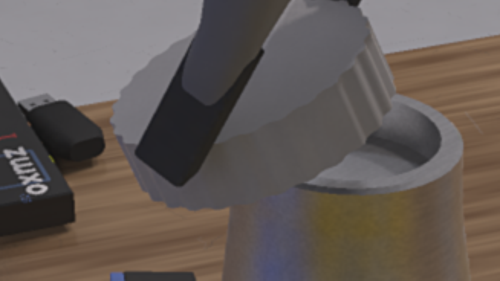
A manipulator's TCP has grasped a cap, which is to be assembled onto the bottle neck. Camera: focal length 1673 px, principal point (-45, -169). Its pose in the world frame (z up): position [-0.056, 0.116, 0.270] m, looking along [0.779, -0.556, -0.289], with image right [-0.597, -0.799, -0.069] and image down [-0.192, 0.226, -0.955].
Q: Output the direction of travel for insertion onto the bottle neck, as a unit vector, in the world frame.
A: [0.00, 0.00, -1.00]
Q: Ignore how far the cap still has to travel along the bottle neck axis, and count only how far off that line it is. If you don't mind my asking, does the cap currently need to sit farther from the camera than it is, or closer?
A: farther
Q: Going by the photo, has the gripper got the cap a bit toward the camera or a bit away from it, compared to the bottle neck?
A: A bit toward the camera, 28.7 mm.
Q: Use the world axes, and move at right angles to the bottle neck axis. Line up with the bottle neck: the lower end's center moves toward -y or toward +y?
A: -y
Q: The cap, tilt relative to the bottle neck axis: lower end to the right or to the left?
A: right
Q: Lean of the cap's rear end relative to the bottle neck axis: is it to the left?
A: yes
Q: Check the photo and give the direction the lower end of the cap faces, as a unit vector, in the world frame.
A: [-0.25, -0.27, -0.93]
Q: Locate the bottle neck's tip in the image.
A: (344, 134)
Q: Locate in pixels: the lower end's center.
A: (263, 127)
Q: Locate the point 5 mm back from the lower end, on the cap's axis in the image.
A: (253, 104)
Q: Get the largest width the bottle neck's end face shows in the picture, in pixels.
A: 224
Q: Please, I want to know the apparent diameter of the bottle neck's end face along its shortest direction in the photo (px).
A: 101
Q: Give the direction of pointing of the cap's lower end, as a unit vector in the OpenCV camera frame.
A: [0.43, 0.88, 0.22]
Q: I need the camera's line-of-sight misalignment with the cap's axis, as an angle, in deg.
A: 63.6
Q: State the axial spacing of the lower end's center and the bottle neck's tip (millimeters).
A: 15.7
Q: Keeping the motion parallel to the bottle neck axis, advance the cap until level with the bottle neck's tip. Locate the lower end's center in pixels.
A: (265, 204)
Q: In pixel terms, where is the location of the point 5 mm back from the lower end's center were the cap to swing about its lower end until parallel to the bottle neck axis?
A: (263, 102)
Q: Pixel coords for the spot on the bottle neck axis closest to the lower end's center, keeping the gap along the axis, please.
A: (344, 62)
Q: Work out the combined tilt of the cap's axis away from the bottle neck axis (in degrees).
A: 21.5
